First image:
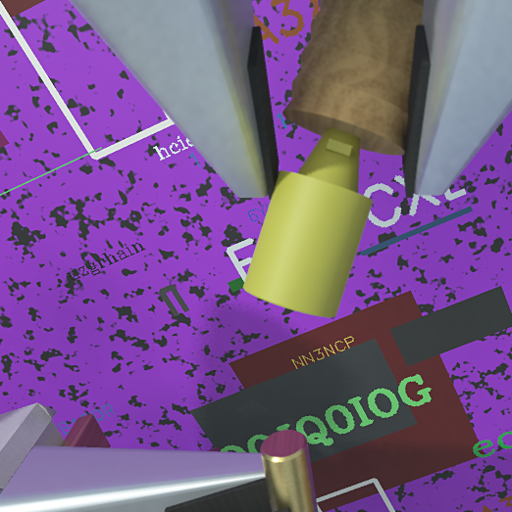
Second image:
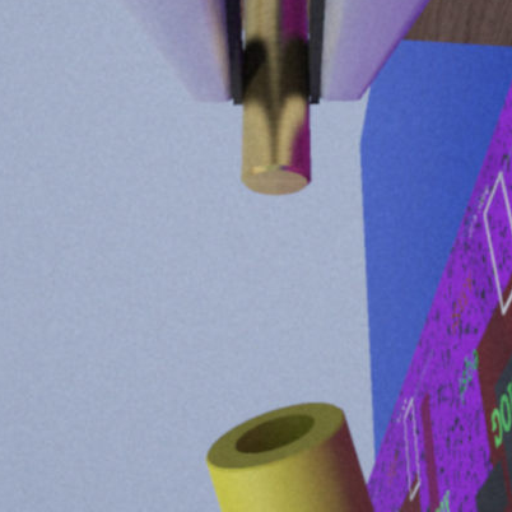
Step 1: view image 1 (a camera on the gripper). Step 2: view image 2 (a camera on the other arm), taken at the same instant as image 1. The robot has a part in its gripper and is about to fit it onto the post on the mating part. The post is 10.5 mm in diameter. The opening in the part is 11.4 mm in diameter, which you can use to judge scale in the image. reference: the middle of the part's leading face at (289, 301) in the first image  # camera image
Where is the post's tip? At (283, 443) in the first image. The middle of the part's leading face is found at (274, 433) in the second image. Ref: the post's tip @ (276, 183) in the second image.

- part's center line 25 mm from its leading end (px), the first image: (327, 184)
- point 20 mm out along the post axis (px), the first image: (270, 365)
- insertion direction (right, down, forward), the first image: [0.10, 0.94, 0.33]
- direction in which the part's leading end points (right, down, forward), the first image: [-0.31, 0.95, 0.00]
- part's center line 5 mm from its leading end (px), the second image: (285, 468)
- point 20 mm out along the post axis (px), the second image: (276, 317)
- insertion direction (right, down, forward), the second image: [0.00, -0.90, 0.43]
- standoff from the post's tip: 34.2 mm
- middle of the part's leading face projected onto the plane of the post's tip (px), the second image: (274, 198)
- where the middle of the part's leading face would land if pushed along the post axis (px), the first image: (310, 440)
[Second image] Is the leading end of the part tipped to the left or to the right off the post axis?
left
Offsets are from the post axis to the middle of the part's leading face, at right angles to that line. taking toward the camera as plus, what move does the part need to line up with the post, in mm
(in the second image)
+6.1 mm
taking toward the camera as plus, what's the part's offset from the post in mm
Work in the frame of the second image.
-6.1 mm
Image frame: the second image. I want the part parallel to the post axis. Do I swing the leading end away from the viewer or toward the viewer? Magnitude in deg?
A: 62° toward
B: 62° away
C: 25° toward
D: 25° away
D
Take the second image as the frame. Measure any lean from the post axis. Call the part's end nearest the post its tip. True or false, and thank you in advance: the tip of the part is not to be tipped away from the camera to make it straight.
False
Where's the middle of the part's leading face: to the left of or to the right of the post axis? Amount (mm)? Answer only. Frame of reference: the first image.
6.0 mm right
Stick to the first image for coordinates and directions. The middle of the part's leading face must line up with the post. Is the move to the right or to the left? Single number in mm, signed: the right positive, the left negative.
-6.0
